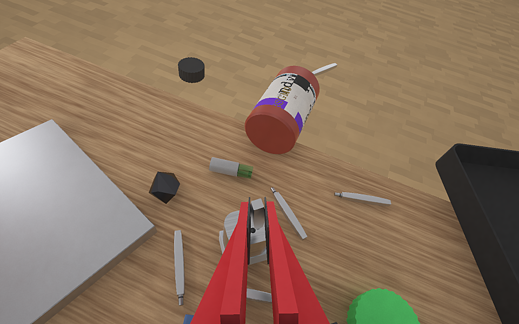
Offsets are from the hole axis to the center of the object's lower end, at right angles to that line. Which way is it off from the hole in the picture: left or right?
Right

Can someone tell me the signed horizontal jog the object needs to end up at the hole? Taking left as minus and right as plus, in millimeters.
-3 mm

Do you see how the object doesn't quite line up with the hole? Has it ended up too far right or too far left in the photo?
It's ended up too far right.

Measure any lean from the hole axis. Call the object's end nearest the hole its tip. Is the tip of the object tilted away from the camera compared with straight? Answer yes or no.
yes

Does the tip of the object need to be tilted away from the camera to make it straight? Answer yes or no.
no

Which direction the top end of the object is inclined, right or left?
It is inclined to the left.

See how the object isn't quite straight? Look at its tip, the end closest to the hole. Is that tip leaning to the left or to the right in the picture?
Right

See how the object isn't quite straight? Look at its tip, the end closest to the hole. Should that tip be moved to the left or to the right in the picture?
Left
